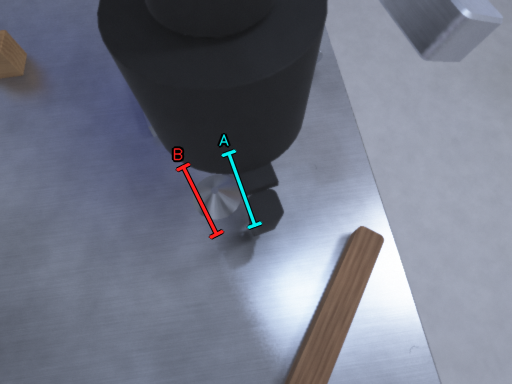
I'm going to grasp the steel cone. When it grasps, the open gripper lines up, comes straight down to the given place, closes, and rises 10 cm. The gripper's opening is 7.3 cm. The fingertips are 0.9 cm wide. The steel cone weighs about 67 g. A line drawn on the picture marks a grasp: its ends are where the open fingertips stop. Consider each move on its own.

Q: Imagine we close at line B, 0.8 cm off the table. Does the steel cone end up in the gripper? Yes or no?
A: No

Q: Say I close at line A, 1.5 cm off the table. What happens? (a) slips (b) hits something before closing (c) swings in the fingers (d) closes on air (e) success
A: d
